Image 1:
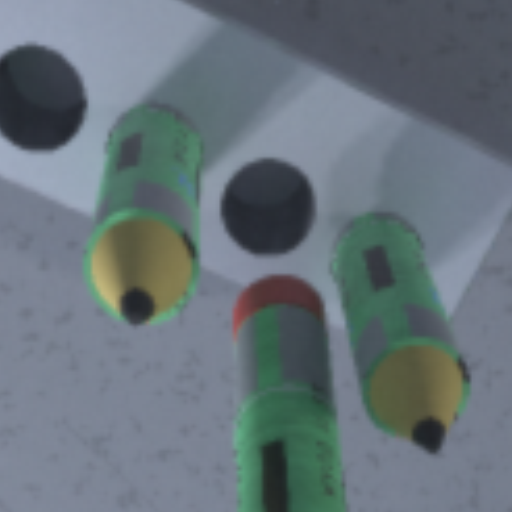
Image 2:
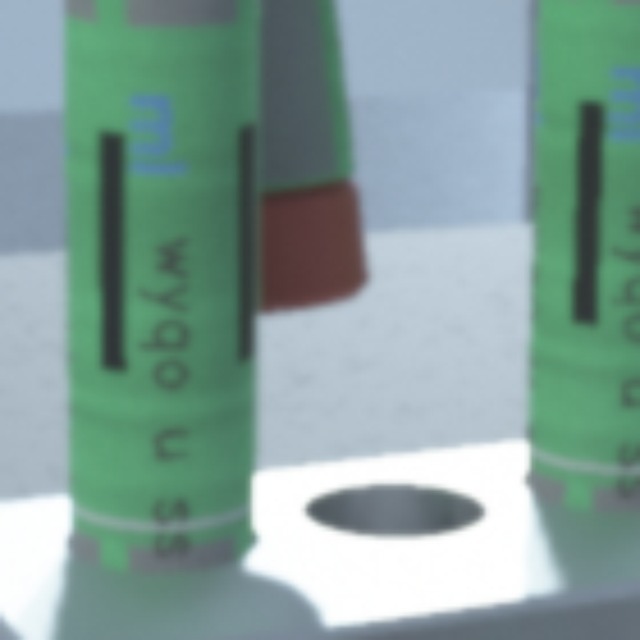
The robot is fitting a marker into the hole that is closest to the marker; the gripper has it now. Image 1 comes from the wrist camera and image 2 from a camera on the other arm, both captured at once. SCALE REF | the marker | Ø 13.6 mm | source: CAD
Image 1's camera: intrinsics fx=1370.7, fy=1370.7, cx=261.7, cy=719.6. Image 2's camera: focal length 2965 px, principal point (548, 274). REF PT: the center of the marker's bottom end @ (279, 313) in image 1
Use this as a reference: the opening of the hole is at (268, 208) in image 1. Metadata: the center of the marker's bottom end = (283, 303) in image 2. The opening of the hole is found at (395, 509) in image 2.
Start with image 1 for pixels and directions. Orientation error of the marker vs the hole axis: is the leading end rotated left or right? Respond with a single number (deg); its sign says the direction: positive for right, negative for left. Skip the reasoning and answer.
+1

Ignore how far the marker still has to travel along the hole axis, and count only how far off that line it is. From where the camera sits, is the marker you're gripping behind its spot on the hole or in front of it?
Behind

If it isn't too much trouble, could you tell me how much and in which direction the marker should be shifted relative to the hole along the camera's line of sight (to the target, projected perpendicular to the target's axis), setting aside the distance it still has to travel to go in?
10.9 mm toward the camera

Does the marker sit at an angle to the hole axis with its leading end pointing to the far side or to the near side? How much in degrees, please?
10° to the near side

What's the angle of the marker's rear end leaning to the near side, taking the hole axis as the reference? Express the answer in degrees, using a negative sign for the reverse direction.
-10

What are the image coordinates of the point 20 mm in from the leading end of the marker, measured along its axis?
(284, 390)

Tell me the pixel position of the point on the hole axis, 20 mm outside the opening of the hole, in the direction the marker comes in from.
(273, 251)

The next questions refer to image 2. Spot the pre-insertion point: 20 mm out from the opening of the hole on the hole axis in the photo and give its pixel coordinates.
(399, 252)

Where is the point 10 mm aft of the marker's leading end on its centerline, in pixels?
(267, 173)

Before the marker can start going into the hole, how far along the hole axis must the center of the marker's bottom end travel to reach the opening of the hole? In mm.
14.3 mm

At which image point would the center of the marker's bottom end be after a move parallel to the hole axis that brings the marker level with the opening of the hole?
(281, 481)

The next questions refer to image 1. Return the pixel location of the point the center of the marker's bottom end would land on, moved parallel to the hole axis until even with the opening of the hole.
(275, 280)

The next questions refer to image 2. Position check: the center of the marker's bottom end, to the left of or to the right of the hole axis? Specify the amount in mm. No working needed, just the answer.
8.7 mm left
